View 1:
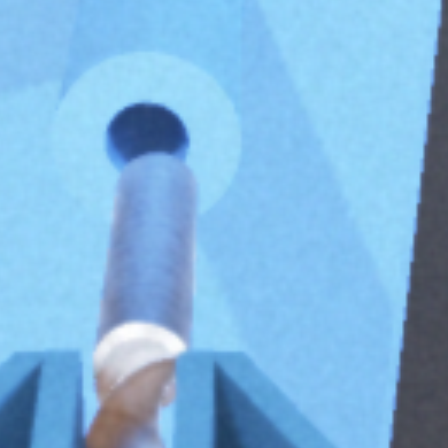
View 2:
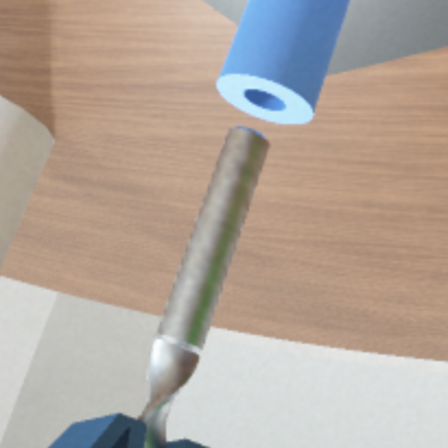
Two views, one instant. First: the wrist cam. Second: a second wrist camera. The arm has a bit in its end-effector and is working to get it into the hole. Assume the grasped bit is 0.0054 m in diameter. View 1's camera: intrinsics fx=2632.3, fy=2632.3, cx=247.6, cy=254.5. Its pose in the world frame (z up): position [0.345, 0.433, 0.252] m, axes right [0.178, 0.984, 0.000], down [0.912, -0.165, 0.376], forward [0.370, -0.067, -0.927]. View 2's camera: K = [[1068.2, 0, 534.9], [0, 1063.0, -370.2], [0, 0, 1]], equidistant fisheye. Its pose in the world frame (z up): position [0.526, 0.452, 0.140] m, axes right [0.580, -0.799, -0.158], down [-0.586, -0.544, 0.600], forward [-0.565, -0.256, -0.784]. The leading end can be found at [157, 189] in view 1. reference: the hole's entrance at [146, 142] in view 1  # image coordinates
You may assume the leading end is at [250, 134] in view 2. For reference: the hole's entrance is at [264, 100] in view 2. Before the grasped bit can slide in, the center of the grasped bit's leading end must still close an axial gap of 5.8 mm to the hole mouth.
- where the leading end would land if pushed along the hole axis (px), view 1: [160, 158]
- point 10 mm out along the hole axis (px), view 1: [141, 194]
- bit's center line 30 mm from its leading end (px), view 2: [174, 357]
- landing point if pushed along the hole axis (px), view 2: [264, 95]
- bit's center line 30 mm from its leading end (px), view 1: [139, 381]
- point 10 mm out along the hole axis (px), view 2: [240, 168]

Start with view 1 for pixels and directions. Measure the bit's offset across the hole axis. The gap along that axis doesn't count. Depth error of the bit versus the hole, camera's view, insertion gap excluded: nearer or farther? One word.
farther
